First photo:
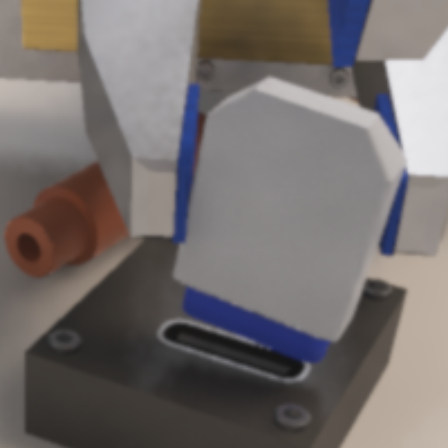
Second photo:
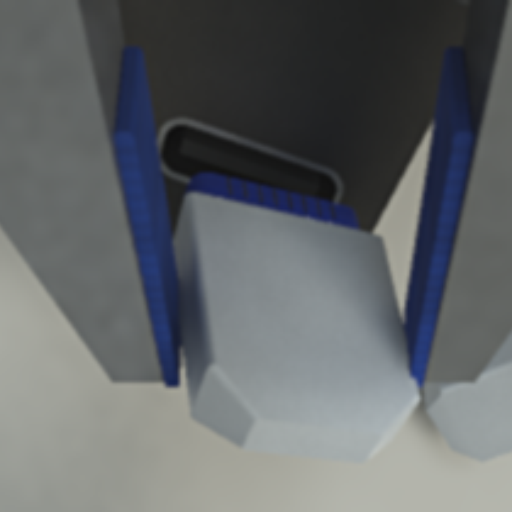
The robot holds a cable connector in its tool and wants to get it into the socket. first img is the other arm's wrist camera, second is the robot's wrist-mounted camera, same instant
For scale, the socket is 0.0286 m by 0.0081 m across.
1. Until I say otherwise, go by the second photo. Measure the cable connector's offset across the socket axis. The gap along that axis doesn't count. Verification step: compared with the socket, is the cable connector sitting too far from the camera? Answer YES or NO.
YES

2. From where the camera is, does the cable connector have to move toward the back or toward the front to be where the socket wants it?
front

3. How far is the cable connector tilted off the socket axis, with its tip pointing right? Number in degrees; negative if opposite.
-6

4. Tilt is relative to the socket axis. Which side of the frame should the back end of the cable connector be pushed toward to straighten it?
Left

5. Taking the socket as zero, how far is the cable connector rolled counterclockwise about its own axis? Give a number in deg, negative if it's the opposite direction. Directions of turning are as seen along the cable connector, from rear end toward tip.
1

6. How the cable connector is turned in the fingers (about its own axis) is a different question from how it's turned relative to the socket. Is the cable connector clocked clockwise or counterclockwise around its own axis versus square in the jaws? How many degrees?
clockwise, 21°
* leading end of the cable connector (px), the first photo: x=253, y=329
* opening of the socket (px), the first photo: x=232, y=349
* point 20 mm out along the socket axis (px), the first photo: x=246, y=256
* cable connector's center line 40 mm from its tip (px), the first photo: x=310, y=125
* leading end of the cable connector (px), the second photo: x=272, y=211
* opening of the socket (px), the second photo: x=251, y=173
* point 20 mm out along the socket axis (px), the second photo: x=253, y=268
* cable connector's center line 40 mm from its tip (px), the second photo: x=309, y=418
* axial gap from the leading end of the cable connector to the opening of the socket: 6.0 mm
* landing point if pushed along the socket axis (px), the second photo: x=271, y=183
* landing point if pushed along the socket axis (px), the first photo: x=249, y=356

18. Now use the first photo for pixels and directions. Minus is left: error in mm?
3.2 mm

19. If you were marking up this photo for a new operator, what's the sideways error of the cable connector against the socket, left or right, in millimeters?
Right, 3.2 mm
